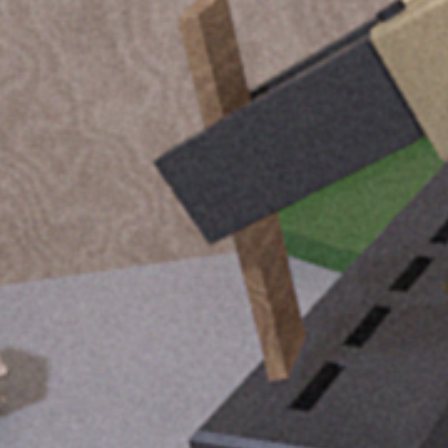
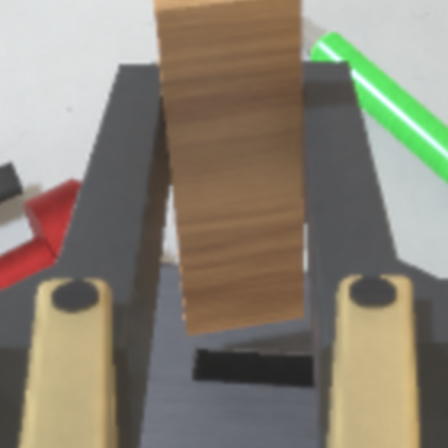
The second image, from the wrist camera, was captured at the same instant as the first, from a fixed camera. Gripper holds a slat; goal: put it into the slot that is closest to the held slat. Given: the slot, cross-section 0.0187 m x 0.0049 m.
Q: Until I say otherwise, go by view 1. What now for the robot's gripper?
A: Tilt the slat's upper end 4.6° to the right and 2.9° nearer to the camera, pivoting on its lower end. Turn it 13.9° clockwise, as seen from its upper end. Shift the slat 4.8 mm to the right. Then push it straight in.
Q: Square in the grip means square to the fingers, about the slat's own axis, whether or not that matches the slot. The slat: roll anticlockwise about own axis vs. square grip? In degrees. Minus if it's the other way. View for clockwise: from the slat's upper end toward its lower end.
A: 8.9
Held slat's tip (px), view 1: [288, 358]
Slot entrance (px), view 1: [317, 385]
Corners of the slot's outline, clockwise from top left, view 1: [325, 361], [347, 364], [308, 411], [285, 408]
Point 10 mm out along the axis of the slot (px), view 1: [311, 341]
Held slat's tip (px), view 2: [243, 316]
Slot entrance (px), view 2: [257, 367]
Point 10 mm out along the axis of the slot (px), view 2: [254, 335]
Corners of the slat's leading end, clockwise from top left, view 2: [184, 315], [299, 297], [304, 318], [187, 337]
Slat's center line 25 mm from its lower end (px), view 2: [238, 213]
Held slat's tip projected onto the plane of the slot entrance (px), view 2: [245, 338]
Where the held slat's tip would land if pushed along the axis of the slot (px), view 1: [293, 387]
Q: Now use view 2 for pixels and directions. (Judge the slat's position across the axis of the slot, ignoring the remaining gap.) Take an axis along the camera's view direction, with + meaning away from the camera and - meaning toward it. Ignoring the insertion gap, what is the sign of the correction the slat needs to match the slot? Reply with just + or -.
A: -
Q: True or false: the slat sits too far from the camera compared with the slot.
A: True
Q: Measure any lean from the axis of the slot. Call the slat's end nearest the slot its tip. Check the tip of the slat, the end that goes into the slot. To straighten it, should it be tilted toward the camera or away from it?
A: Away from it
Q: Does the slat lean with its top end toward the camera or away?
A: away
